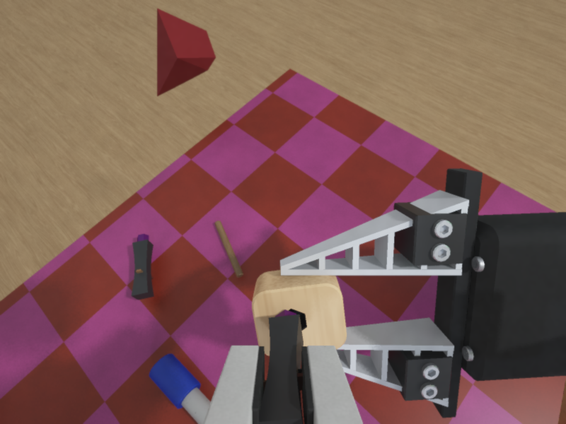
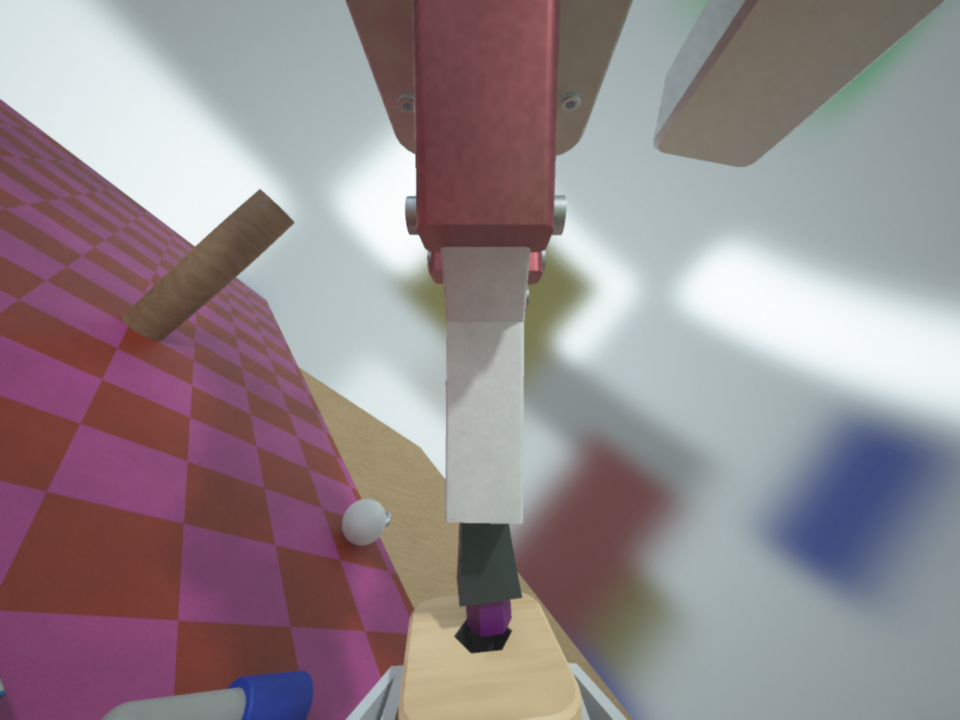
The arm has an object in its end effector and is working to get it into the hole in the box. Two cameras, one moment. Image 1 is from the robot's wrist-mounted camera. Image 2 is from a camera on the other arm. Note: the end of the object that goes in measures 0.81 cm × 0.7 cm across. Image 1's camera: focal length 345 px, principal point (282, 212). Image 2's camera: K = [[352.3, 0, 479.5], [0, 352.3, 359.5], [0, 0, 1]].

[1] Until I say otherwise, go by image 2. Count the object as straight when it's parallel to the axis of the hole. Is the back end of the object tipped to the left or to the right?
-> left
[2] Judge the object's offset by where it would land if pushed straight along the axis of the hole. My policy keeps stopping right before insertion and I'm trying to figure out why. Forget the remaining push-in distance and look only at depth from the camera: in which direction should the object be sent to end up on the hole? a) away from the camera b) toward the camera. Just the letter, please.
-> b
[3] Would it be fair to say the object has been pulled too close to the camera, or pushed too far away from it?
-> pushed
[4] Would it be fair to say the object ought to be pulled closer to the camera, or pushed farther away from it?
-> pulled
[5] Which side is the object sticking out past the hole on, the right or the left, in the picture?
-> right
